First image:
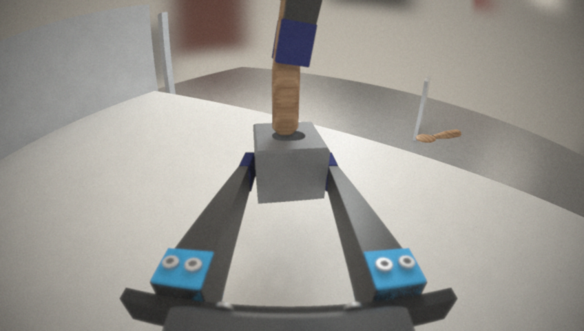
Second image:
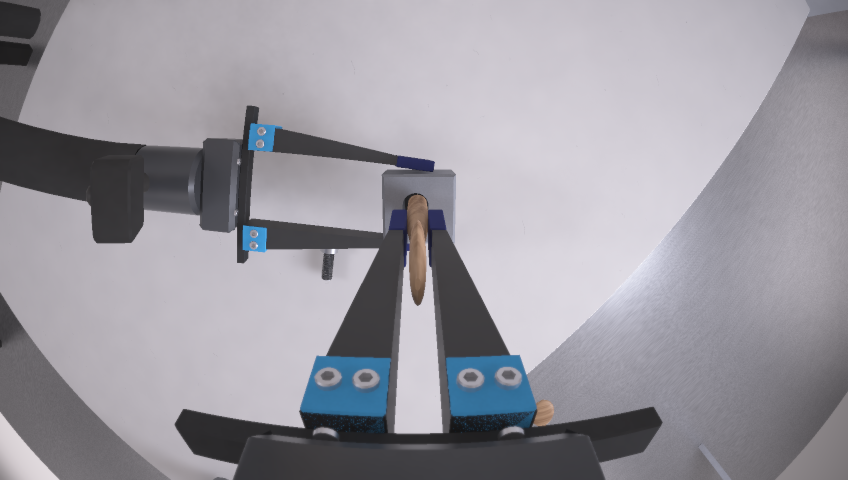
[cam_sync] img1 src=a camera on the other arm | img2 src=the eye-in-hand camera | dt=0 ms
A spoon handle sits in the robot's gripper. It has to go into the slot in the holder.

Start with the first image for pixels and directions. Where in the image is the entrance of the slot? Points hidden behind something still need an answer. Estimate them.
[288, 135]

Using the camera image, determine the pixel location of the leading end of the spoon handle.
[285, 132]

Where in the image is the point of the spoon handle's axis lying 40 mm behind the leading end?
[286, 71]

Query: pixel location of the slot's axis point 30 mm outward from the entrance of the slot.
[290, 90]

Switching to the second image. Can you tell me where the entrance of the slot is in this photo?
[415, 210]

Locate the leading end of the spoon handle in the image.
[417, 207]

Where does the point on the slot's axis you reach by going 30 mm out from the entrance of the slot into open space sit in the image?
[415, 221]

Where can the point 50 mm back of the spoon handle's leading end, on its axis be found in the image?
[417, 226]

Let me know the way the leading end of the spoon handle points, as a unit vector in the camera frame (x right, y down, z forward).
[0.00, -0.27, 0.96]

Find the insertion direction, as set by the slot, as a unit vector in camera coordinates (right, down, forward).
[0.00, -0.28, 0.96]

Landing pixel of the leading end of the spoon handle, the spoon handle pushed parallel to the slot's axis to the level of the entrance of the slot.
[417, 206]

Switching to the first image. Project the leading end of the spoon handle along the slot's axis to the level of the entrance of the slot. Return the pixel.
[285, 134]
